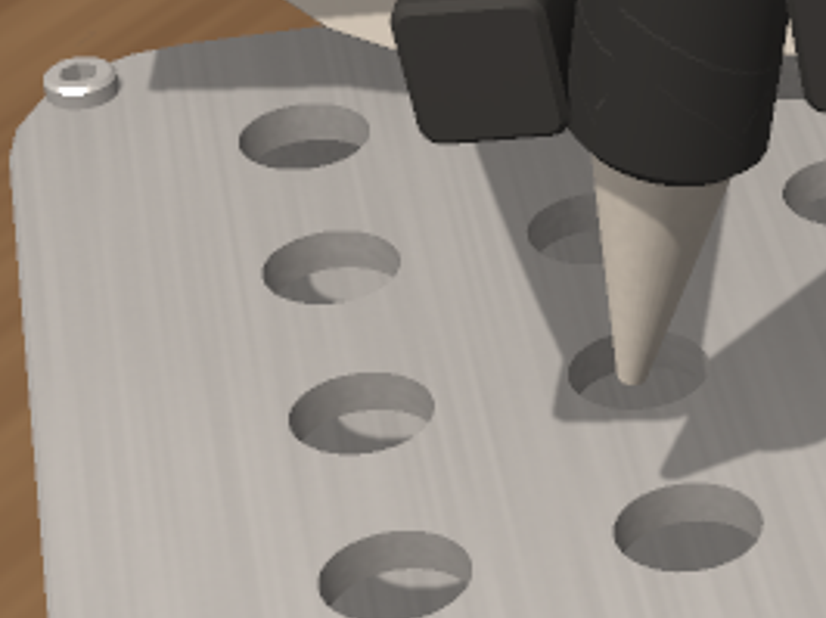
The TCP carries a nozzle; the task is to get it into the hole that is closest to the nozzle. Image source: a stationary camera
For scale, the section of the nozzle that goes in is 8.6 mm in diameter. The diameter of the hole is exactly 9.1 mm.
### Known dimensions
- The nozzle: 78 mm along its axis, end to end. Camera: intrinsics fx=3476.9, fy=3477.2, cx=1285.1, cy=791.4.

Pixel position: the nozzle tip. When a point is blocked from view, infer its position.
(631, 376)
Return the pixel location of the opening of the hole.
(688, 526)
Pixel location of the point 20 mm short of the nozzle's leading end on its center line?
(672, 85)
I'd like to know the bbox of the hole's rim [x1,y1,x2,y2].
[613, 483, 763, 571]
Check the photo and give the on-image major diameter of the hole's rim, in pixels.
150 px
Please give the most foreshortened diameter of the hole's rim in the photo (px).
88 px
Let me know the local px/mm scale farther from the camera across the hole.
9.8
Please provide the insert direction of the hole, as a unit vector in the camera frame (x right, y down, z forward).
[-0.02, 0.75, 0.66]
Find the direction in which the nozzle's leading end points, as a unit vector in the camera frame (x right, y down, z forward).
[-0.23, 0.74, 0.63]
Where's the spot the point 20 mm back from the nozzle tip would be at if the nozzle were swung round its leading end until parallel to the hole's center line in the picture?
(594, 77)
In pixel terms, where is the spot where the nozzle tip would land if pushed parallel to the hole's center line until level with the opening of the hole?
(649, 518)
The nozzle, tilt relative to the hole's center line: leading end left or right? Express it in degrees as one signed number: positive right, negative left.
-12.2
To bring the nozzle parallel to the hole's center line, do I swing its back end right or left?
left
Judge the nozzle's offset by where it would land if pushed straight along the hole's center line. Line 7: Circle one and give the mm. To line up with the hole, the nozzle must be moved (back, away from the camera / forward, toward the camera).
Forward, toward the camera, 1.3 mm
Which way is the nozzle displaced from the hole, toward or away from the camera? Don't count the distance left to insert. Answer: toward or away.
away
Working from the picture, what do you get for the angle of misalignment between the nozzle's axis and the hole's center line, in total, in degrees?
12.4 degrees
